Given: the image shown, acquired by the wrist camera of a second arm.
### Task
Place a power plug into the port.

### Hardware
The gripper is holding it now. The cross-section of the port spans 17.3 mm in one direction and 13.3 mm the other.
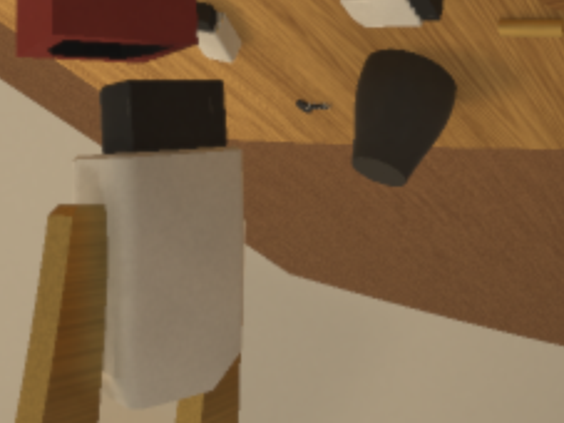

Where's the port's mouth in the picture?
(103, 50)
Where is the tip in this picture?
(153, 84)
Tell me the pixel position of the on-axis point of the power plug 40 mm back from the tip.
(158, 353)
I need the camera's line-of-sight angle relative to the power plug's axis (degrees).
84°
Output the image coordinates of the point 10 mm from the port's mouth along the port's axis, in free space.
(104, 117)
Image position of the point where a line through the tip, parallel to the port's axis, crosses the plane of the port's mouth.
(152, 48)
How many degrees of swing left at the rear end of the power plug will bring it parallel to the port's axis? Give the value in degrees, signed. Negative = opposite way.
3
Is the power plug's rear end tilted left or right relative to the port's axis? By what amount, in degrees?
Right, 3°
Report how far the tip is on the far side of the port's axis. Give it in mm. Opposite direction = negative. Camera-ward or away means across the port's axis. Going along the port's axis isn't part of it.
-1.4
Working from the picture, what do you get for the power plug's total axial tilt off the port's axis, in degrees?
3°
